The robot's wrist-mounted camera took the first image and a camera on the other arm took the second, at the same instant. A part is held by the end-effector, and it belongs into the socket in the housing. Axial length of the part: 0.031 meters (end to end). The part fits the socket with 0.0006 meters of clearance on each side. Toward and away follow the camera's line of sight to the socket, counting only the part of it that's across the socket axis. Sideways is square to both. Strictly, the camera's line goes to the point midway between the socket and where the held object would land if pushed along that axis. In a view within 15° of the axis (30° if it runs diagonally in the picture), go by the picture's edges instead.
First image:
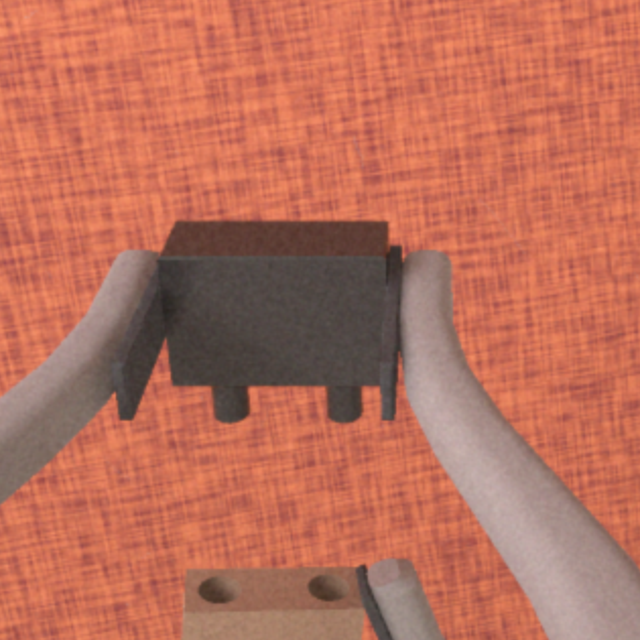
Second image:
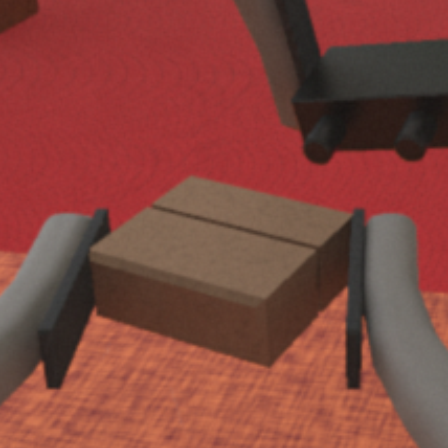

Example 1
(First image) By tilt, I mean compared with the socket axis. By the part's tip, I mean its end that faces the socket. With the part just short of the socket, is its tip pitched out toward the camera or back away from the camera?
Back away from the camera
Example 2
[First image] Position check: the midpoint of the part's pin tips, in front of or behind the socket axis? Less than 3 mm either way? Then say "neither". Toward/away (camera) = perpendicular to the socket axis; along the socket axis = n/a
neither
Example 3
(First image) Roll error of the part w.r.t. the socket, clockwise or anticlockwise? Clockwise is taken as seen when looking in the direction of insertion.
clockwise
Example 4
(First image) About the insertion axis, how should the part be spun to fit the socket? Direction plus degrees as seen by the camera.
CCW 10°
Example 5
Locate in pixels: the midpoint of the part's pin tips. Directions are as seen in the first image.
(288, 415)
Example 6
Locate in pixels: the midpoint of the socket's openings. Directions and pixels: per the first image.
(274, 588)
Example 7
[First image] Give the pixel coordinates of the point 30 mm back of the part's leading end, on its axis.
(277, 245)
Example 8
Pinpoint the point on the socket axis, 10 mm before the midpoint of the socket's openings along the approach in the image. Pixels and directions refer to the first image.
(280, 535)
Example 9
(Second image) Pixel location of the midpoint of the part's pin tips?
(361, 151)
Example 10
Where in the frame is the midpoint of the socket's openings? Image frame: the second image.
(271, 225)
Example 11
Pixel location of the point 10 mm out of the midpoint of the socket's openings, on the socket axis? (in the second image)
(303, 197)
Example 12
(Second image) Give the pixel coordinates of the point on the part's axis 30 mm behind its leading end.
(409, 69)
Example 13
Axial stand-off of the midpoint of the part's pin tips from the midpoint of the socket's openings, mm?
30.7 mm
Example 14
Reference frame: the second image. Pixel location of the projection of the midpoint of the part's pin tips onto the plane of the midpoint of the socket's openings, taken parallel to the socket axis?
(269, 231)
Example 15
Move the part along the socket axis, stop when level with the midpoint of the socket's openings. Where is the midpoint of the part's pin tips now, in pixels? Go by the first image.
(272, 584)
